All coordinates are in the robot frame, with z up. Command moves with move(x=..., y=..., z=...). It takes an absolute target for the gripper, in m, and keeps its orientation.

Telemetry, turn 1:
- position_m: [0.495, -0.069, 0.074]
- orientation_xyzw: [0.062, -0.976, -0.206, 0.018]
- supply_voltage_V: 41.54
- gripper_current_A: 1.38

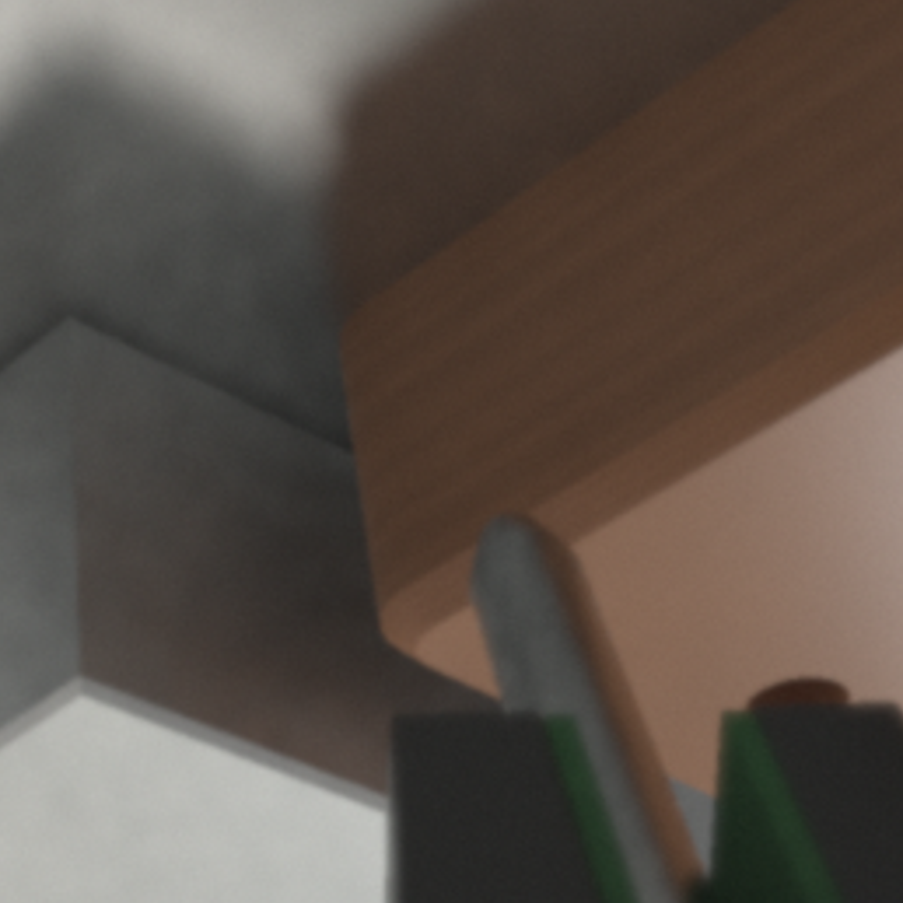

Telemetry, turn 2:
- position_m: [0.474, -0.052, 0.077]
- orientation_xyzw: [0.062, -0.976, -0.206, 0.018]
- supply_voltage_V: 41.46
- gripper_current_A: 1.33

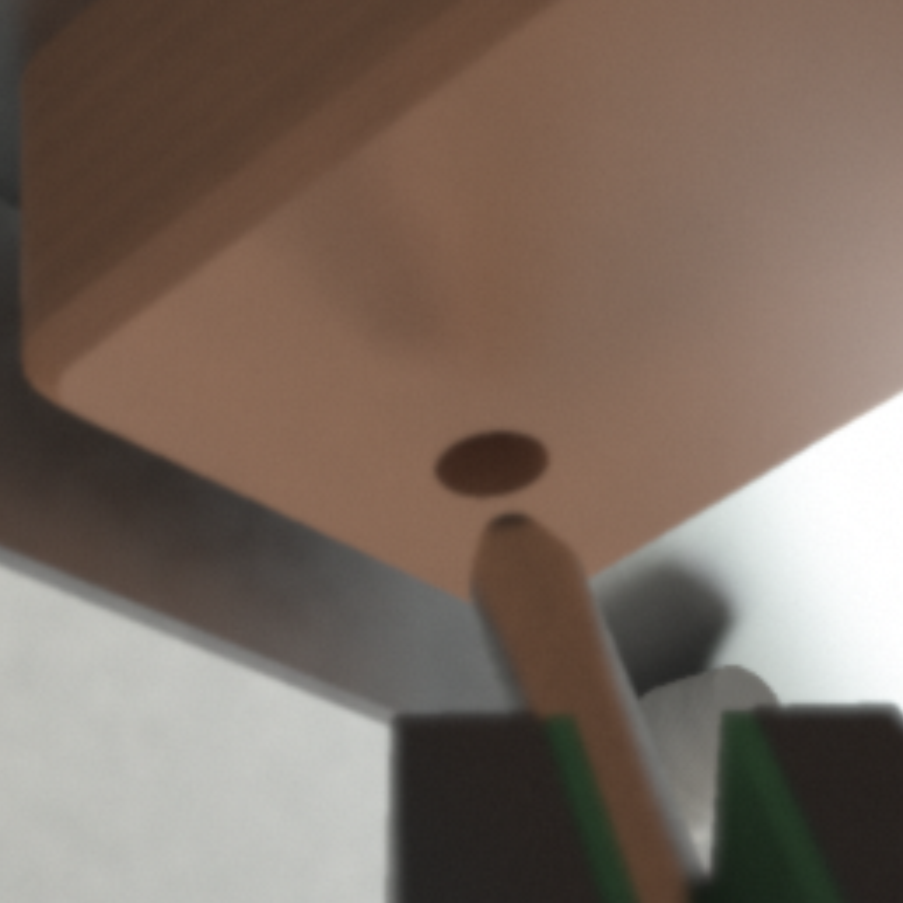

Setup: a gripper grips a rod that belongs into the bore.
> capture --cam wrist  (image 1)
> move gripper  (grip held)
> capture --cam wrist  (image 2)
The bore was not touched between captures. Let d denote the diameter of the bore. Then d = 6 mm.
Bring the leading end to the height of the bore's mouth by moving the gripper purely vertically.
move(x=0.474, y=-0.052, z=0.072)
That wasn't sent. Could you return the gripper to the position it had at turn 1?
move(x=0.495, y=-0.069, z=0.074)
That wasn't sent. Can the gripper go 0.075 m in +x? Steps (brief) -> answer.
Now at [0.474, -0.052, 0.077]
Move by [0.075, 0.000, 0.000]
x: 0.474 + 0.075 = 0.549
y: -0.052 + 0.000 = -0.052
z: 0.077 + 0.000 = 0.077
=> move(x=0.549, y=-0.052, z=0.077)
